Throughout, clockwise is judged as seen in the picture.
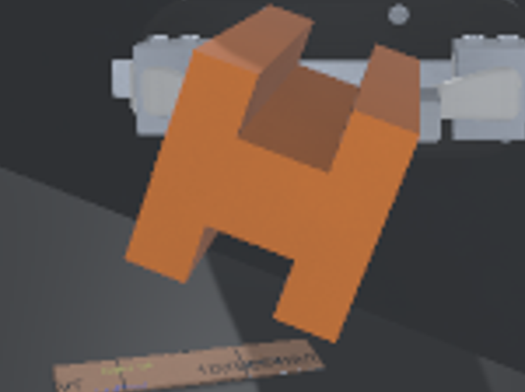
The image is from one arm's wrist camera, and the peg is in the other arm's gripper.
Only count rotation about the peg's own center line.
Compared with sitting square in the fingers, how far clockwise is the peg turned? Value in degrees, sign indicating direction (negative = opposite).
20
